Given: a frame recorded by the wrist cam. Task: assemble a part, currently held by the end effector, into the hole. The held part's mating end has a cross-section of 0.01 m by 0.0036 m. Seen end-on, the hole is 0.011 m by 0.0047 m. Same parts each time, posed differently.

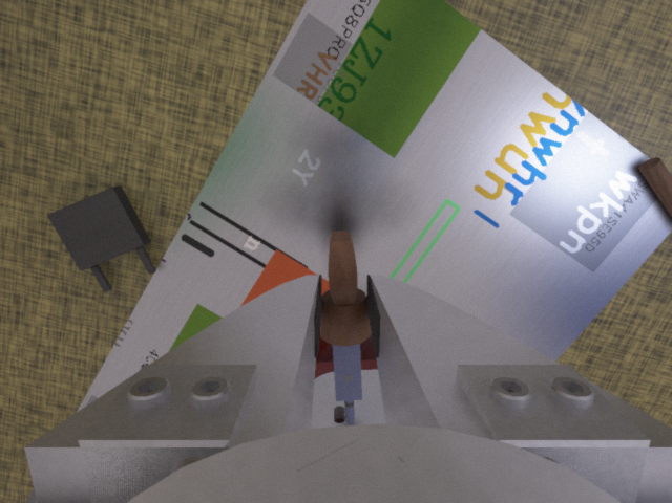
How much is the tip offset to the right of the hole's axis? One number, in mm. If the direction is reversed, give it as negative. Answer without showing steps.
4.2

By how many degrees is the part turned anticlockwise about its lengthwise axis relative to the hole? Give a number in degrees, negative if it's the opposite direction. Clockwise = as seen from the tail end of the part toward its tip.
0

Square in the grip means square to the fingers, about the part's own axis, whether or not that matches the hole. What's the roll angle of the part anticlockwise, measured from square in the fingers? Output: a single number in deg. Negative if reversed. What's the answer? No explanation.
0

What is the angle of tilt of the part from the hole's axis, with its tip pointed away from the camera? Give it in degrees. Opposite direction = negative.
0

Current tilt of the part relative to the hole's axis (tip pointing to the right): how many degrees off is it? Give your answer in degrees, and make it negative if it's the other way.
0
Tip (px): [349, 415]
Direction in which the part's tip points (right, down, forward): [0.05, 0.96, 0.26]

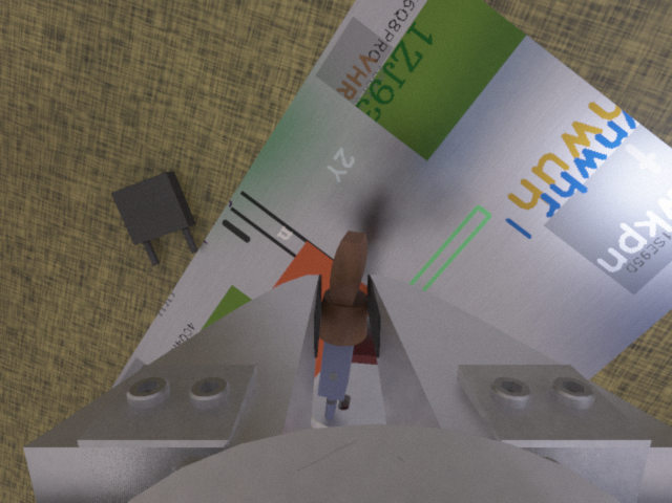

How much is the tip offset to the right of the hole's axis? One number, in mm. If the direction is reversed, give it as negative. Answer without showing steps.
-5.9

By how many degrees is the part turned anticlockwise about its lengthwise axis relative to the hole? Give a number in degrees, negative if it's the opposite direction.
-1

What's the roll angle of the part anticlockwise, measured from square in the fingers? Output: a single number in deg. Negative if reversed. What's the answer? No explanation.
-11

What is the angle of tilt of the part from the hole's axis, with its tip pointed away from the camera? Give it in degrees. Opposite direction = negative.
2

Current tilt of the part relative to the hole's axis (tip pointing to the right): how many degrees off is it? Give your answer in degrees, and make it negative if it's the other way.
-7
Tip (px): [330, 412]
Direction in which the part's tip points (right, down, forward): [-0.12, 0.95, 0.29]

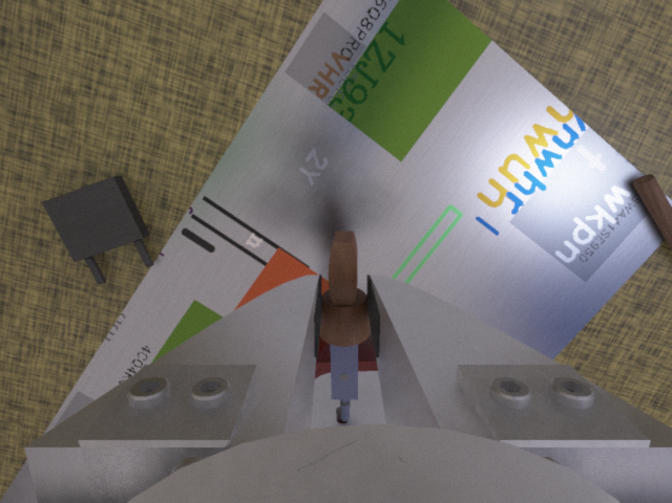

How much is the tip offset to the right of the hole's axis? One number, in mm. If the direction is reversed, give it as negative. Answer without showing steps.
1.4

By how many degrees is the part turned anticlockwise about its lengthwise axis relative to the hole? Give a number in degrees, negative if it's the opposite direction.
-6

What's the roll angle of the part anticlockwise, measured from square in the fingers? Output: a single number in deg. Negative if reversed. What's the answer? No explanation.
-3

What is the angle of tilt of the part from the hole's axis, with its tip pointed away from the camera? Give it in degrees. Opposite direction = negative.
2

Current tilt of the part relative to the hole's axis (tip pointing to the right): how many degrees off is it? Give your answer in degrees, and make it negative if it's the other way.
1
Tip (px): [345, 414]
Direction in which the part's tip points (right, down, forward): [0.01, 0.96, 0.28]

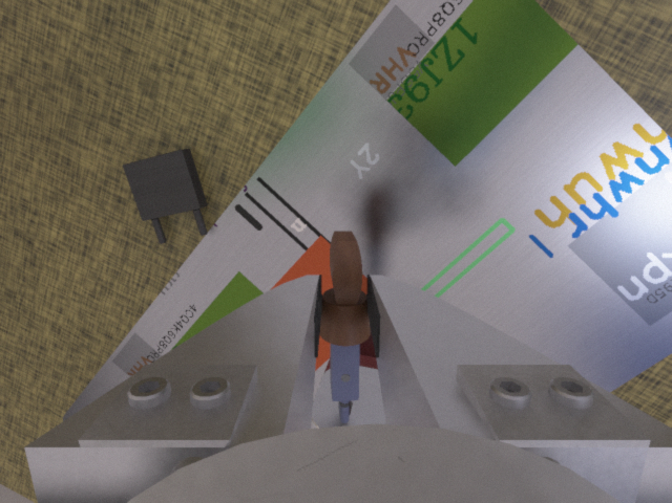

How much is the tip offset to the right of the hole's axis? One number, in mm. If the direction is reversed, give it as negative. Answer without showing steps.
-0.5

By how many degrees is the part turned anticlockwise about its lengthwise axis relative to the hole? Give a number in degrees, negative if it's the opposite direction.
15

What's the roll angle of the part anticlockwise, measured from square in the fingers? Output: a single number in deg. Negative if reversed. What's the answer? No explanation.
4

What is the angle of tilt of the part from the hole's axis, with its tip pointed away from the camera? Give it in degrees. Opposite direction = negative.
-2

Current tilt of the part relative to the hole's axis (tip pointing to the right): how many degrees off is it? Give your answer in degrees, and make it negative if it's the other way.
6
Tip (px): [343, 416]
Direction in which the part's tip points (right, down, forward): [0.00, 0.97, 0.26]

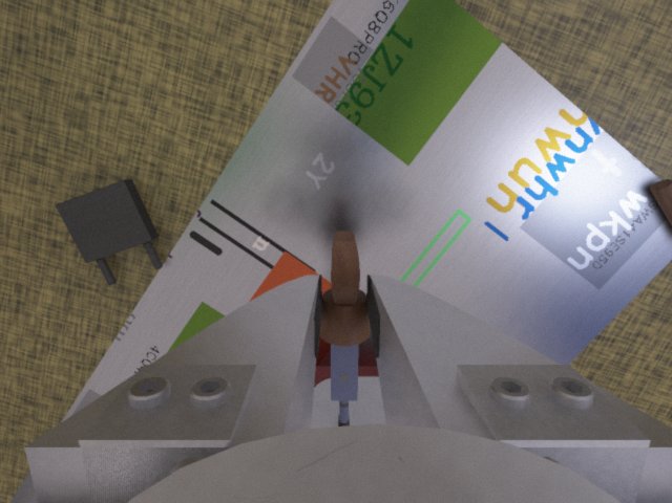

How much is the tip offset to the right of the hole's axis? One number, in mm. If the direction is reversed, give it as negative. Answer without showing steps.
0.0

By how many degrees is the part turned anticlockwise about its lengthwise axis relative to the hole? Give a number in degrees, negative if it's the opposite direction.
0

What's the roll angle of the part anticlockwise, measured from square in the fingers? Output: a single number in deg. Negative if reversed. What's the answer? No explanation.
0

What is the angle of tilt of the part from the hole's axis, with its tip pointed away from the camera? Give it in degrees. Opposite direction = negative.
0

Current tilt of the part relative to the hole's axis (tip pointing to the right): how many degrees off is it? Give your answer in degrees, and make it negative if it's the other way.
0
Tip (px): [343, 416]
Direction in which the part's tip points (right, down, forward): [0.00, 0.97, 0.26]

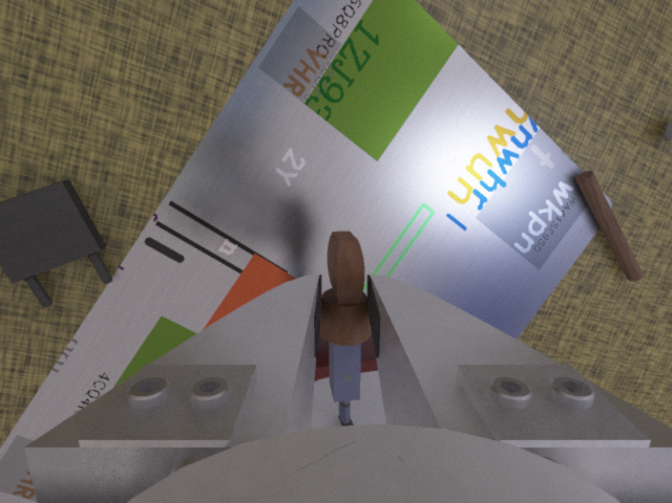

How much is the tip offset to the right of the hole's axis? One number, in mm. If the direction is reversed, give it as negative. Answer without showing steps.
-0.8

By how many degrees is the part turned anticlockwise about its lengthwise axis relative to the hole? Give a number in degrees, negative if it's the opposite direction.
-5

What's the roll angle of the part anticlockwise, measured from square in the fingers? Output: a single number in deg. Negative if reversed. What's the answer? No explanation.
9

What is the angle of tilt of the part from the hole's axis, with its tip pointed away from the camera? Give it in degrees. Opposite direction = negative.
0

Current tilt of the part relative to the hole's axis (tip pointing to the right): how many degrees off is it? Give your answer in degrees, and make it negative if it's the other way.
0
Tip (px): [344, 416]
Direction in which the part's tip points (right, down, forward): [0.00, 0.97, 0.25]

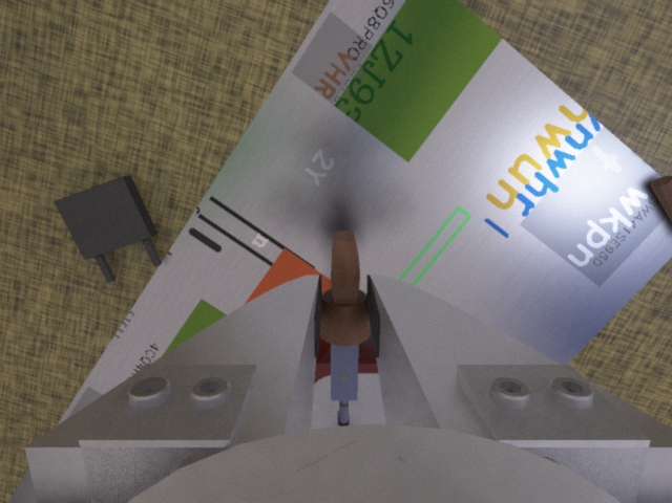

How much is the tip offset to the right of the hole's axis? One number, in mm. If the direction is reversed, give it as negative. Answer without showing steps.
0.2

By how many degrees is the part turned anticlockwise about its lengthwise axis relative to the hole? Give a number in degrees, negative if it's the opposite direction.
0

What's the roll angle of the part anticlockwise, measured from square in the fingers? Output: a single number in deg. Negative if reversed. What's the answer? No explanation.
0

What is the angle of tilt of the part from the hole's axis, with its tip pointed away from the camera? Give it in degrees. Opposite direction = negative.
0

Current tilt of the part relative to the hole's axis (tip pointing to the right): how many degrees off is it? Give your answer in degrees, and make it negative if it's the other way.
0
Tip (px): [343, 416]
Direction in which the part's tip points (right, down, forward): [0.00, 0.97, 0.26]

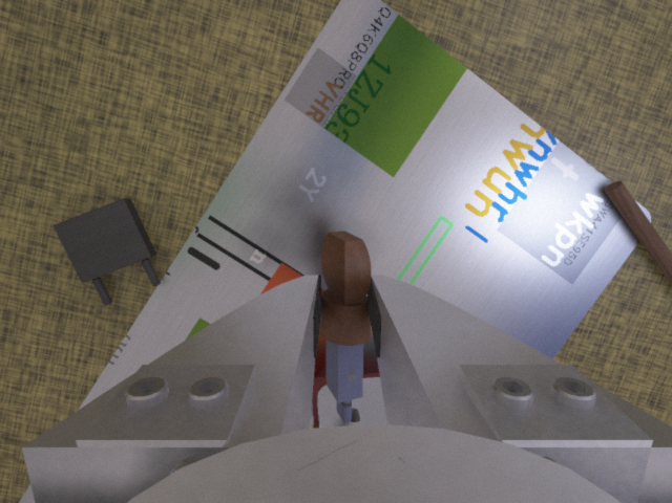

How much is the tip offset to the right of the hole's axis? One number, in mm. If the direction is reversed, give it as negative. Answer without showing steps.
-4.1

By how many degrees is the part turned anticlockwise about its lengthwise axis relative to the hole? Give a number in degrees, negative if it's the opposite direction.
17

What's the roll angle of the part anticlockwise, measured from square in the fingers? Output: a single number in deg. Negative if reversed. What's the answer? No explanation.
22

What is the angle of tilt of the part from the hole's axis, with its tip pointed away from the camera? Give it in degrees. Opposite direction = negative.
7

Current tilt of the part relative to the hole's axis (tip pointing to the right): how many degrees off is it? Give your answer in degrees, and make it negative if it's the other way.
-2
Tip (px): [343, 416]
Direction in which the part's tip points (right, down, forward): [0.00, 0.97, 0.26]
